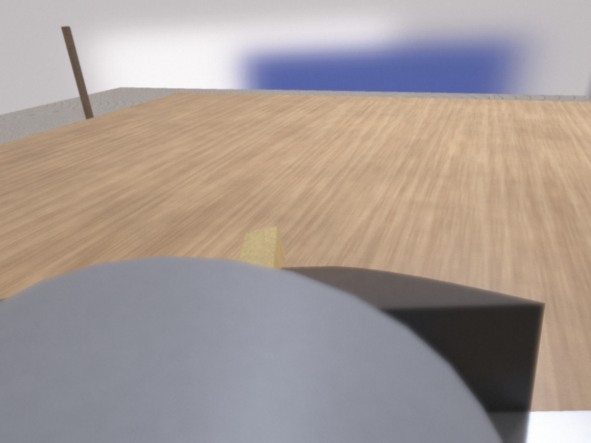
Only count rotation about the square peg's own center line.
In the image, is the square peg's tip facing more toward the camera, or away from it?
away
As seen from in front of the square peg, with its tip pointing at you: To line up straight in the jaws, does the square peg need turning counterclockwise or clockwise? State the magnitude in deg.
counterclockwise, 10.9°
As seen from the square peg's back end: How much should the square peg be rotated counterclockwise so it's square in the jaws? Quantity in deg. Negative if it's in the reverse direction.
-10.9
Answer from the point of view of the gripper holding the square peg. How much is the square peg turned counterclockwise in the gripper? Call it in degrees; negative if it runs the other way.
+10.9
